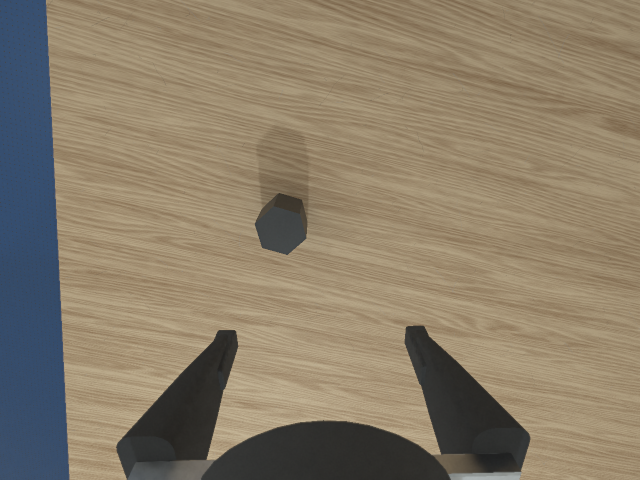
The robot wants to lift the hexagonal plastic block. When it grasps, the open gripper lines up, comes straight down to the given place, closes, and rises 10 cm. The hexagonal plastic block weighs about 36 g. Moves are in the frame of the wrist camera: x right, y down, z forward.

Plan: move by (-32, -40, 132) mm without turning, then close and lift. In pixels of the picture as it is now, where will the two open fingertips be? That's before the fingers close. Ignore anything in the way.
(237, 245) and (327, 243)

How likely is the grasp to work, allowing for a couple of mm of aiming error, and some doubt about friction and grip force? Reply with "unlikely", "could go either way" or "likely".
could go either way

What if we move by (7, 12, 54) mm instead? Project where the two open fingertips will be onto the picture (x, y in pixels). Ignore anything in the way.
(270, 333) and (394, 330)

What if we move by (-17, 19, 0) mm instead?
(199, 380) and (367, 377)
